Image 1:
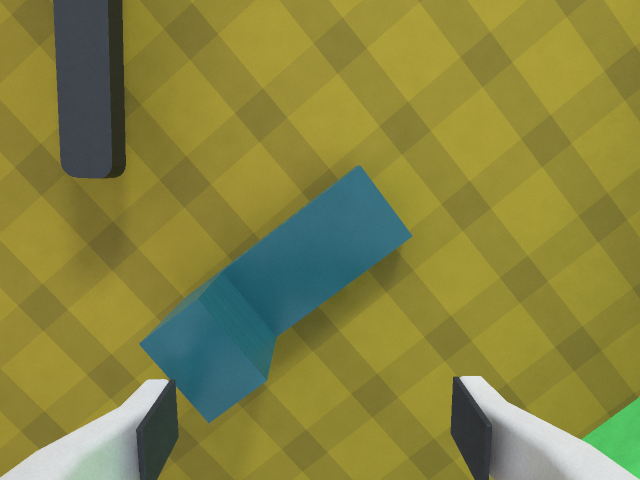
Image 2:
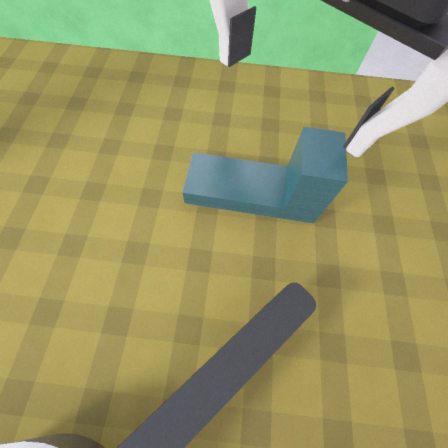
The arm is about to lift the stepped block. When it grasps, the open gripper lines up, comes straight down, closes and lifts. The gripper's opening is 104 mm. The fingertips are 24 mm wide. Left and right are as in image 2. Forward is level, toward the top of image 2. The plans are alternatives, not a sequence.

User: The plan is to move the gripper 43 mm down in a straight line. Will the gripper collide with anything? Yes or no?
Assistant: Yes

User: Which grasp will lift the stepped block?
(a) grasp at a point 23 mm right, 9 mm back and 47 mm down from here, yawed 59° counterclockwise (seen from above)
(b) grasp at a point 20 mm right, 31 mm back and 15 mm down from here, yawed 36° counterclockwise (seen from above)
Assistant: (b)

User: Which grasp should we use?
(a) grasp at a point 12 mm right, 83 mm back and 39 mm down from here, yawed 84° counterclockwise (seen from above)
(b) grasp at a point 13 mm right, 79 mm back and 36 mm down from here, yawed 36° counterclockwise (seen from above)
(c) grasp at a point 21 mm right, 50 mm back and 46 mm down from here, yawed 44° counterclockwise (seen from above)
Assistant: (c)
